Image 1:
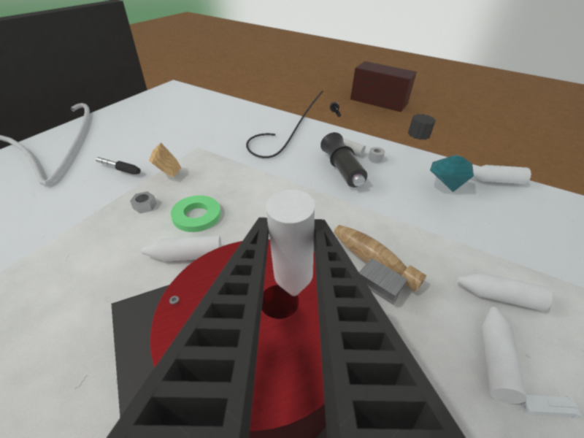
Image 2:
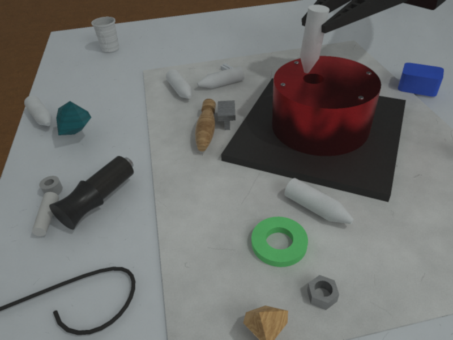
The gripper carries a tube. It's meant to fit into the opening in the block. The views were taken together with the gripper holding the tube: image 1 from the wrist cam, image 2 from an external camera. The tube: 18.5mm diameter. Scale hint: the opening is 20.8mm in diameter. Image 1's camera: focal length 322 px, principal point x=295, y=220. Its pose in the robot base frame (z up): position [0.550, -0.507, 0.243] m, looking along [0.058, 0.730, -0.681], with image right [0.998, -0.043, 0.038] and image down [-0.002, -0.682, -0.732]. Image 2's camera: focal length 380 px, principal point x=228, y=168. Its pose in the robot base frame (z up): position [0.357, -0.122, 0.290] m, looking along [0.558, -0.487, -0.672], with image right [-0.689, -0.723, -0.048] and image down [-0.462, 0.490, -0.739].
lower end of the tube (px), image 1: x=294, y=291
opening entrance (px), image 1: x=279, y=301
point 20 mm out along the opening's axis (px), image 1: x=279, y=277
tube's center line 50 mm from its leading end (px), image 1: x=291, y=226
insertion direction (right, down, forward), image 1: [-0.04, 0.73, 0.68]
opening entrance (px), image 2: x=313, y=78
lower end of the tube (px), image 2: x=306, y=72
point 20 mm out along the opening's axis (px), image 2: x=315, y=59
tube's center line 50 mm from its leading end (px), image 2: x=316, y=22
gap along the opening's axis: 5 mm
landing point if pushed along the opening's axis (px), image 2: x=306, y=76
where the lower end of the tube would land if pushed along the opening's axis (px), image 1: x=293, y=297
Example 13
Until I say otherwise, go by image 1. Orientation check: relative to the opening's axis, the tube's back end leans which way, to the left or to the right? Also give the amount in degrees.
left, 3 deg
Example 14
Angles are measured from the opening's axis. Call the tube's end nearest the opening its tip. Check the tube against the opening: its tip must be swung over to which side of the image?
Left
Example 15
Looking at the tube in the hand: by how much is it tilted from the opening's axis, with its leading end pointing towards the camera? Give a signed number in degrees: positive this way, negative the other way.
-4
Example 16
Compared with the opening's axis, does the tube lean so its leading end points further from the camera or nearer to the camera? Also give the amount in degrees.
further, 4 deg
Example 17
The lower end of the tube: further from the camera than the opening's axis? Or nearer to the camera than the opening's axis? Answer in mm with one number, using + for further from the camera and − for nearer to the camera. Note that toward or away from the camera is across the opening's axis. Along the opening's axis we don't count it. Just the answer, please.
2
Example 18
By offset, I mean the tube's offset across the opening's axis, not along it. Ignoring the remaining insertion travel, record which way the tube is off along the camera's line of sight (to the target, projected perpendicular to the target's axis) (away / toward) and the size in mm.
Away, 2 mm
